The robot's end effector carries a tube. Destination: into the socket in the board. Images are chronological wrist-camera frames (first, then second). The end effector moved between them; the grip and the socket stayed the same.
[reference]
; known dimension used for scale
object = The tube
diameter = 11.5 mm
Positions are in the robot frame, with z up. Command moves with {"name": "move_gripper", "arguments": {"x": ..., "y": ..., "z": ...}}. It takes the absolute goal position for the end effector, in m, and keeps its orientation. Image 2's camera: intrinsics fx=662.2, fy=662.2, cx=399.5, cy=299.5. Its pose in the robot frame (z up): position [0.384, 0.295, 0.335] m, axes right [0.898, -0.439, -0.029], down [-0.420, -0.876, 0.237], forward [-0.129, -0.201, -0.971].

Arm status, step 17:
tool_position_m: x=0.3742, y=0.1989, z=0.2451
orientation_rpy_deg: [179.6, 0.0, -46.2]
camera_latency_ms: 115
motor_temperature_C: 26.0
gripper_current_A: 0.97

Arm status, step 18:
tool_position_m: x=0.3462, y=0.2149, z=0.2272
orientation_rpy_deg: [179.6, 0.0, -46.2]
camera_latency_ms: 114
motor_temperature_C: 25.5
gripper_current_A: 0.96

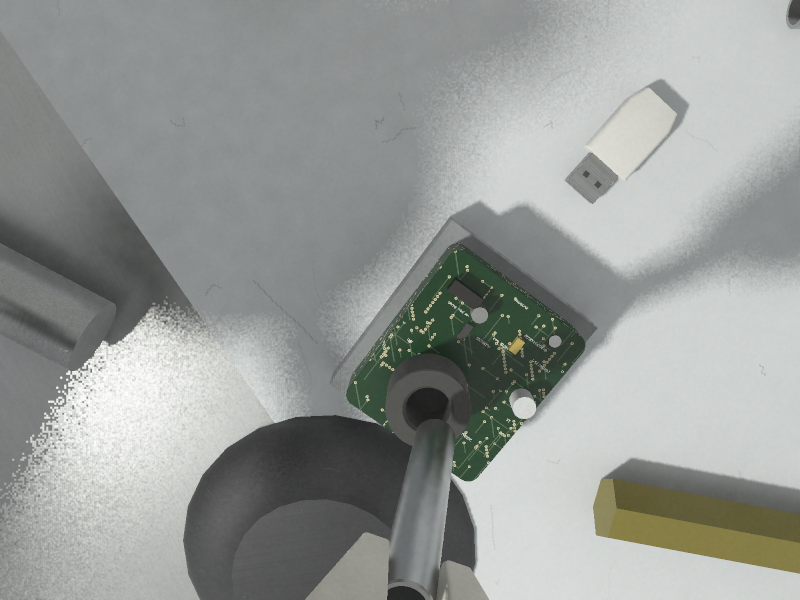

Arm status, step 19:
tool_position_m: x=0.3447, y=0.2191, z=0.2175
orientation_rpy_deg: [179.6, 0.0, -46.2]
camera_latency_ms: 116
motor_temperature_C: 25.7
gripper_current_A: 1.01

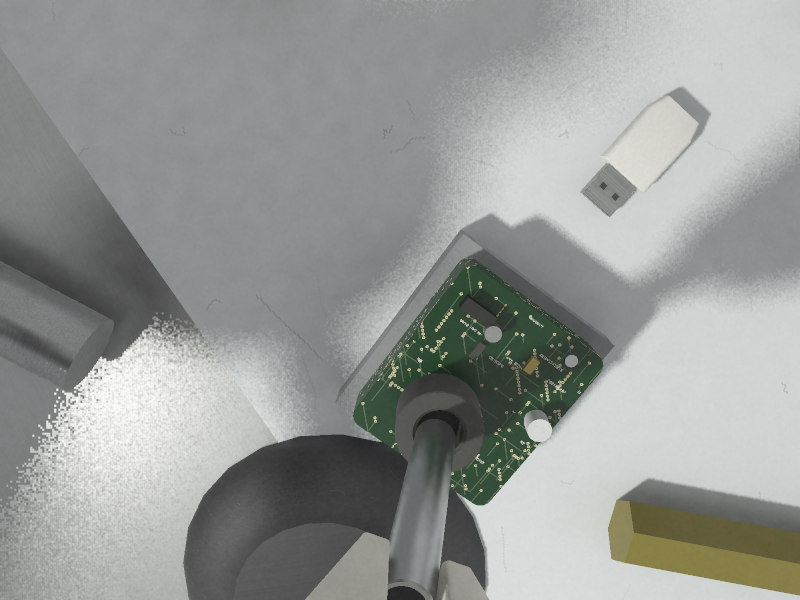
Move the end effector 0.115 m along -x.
{"name": "move_gripper", "arguments": {"x": 0.2297, "y": 0.2191, "z": 0.2175}}
